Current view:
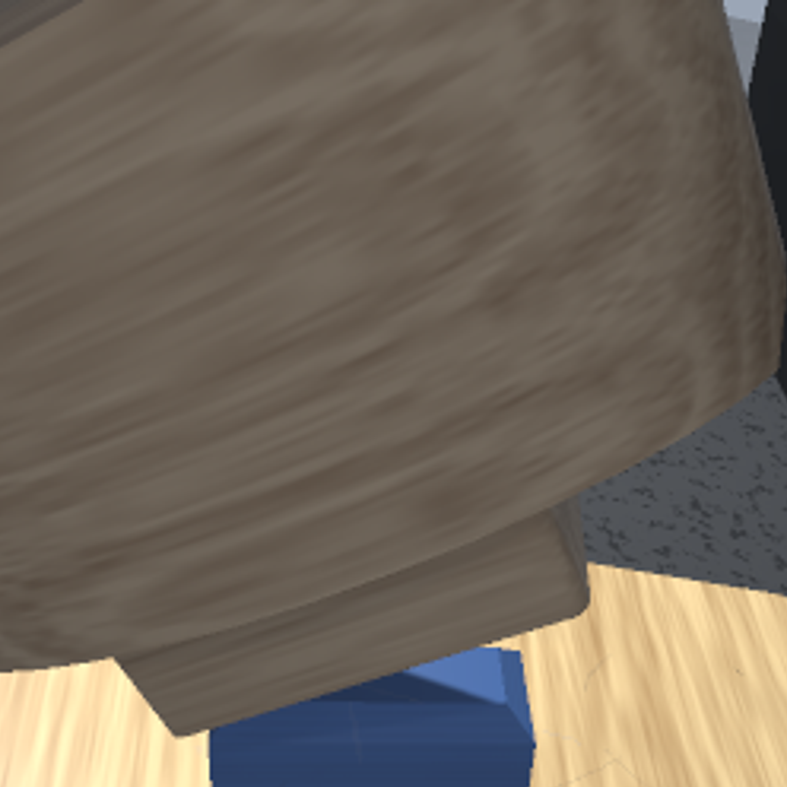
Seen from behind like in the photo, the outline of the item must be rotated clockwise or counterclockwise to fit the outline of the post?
counterclockwise
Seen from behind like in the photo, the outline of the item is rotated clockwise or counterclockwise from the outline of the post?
clockwise
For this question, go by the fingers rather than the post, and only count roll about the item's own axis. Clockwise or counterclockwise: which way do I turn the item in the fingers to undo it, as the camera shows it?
counterclockwise
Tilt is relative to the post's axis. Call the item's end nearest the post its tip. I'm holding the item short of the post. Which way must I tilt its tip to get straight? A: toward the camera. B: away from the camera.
A
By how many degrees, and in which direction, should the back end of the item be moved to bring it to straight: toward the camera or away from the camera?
2.5°, away from the camera
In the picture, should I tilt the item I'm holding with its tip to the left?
Yes
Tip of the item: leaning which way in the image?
Right
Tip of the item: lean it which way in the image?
Left
